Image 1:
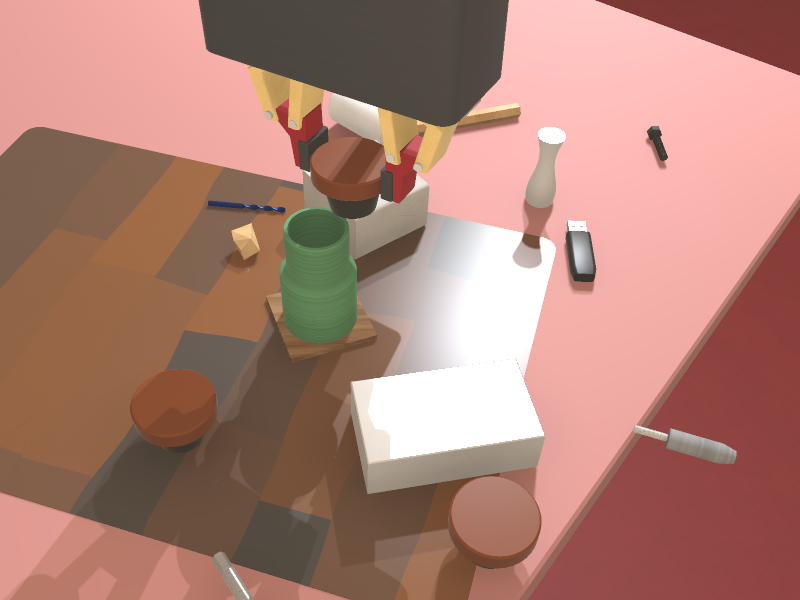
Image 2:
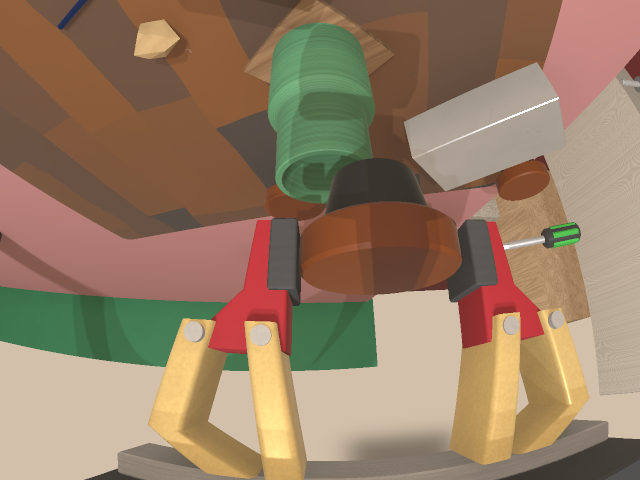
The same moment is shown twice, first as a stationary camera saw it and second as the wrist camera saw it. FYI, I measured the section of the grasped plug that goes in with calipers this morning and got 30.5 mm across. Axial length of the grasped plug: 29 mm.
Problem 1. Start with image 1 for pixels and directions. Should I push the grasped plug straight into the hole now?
No. Swing the grasped plug's rear end 2.5° to the near side, pivoting on its leading end. Move the grasped plug 20.1 mm left and 5.5 mm to the near side. Then push it straight in.
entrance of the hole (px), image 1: (316, 228)
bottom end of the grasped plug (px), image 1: (353, 204)
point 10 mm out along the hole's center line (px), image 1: (315, 214)
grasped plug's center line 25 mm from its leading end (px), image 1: (351, 165)
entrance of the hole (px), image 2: (325, 180)
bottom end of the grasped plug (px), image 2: (373, 183)
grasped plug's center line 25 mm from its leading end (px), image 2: (380, 263)
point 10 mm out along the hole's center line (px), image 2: (327, 205)
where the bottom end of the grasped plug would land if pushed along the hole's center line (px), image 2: (369, 152)
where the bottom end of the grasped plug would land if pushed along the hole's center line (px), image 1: (353, 220)
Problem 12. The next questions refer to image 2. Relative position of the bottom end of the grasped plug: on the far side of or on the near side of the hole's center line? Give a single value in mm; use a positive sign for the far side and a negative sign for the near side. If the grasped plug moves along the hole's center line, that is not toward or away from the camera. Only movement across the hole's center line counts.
-14.0
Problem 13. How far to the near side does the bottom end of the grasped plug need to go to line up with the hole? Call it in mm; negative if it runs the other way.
-14.0
